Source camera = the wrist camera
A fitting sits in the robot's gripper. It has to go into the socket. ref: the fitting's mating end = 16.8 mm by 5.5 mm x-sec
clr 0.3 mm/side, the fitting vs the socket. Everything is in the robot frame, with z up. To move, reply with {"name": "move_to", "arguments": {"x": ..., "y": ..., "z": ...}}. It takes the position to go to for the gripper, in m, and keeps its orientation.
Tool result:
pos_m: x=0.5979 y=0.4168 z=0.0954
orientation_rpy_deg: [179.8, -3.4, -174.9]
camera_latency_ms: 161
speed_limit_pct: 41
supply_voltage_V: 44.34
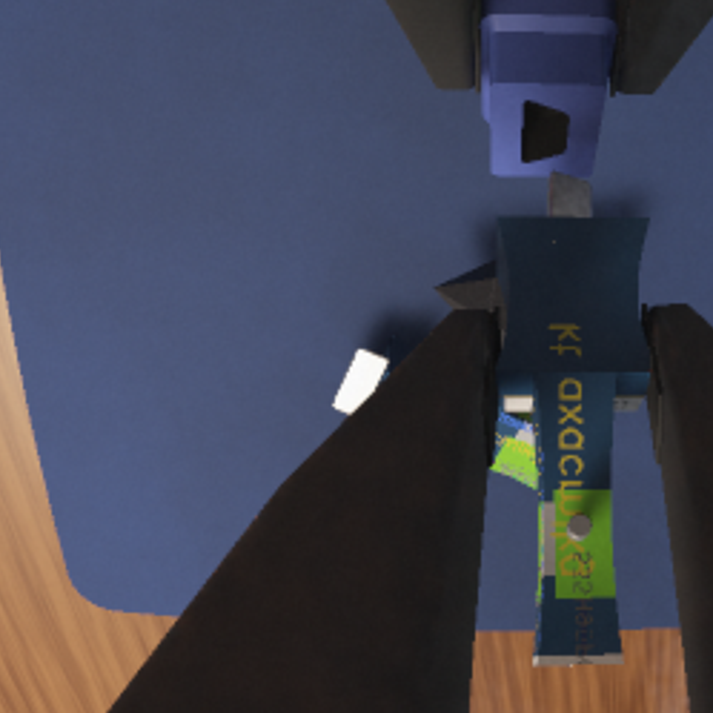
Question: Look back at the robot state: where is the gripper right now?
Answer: x=0.5979 y=0.4168 z=0.0954
